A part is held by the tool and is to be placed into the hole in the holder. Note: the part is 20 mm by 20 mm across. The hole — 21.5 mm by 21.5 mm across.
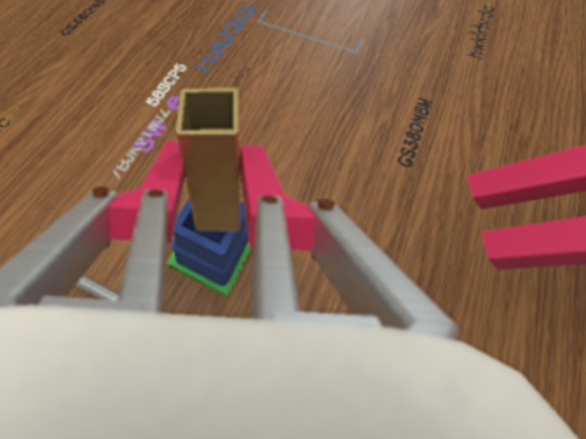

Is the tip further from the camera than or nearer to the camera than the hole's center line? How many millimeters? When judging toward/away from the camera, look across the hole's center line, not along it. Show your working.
Tip at [218, 210], hole at [210, 217]
Gap along the axis ≈ 16.4 mm
Pushed straight in, it lands at [218, 225]
Its miss has a component of 9.1 px nearer to the camera
Scale that way ≈ 1.88 px/mm
Offset = 9.1 / 1.88 = 4.8 mm
Answer: nearer, 4.8 mm
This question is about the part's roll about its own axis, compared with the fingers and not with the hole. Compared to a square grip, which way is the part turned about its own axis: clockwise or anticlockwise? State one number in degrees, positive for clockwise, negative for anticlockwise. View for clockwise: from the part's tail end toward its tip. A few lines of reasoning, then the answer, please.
Across its tip, its midline runs from [196, 210] to [239, 211]
Square in the fingers, that would run from [196, 210] to [239, 211]
So it's rolled about 0°
Answer: 0
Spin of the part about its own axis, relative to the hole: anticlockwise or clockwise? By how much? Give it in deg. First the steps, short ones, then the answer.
Across its tip, its midline runs from [196, 210] to [239, 211]
Matched to the hole, that would run from [199, 202] to [237, 219]
So it's rolled about 25° anticlockwise
Answer: anticlockwise, 25 degrees
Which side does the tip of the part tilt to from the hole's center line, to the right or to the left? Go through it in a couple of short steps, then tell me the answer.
Tip at [218, 210]
50 mm back along its center line: [211, 147]
If it were straight, that would be at [216, 150]
The difference has a component of 4.4 px to the left
At about 2.71 px/mm, that's 4.4 / 2.71 = 1.6 mm
Its tail end leans asin(1.6 / 50) = 2° that way, so its tip points to the right
Answer: right
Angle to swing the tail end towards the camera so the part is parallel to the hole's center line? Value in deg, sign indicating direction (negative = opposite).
2
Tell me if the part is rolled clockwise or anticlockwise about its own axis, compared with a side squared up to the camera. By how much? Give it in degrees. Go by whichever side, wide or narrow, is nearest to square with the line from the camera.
clockwise, 7 degrees
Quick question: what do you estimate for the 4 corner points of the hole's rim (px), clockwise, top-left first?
[201, 191], [239, 208], [220, 245], [181, 225]
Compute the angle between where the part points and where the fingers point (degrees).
53 degrees
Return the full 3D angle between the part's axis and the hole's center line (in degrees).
2 degrees
